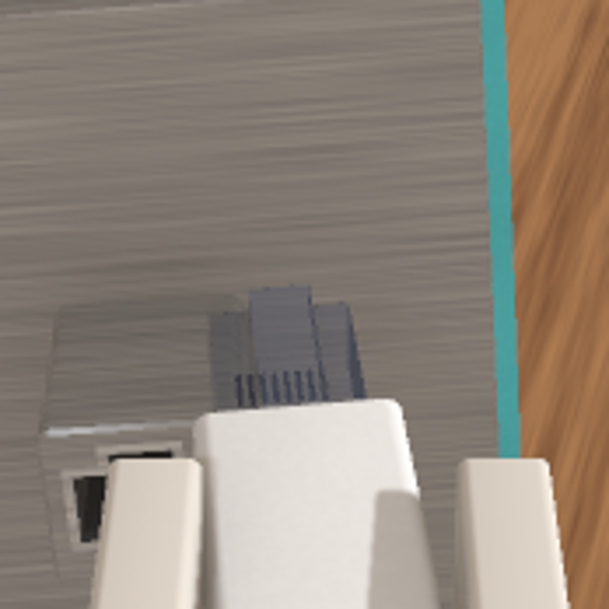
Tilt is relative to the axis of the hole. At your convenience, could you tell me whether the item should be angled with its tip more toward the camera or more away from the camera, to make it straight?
Away
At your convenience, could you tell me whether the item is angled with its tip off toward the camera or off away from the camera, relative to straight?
Toward
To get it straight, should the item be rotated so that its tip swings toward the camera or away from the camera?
Away from the camera
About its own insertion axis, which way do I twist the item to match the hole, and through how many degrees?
Counterclockwise, through 4 degrees.
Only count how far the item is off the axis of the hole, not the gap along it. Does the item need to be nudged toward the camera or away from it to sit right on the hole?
Away from it
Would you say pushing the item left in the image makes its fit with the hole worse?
No
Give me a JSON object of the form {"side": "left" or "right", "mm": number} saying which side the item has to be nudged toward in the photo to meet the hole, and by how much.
{"side": "left", "mm": 10.7}
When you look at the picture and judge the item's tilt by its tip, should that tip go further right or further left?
The tip should go further right.
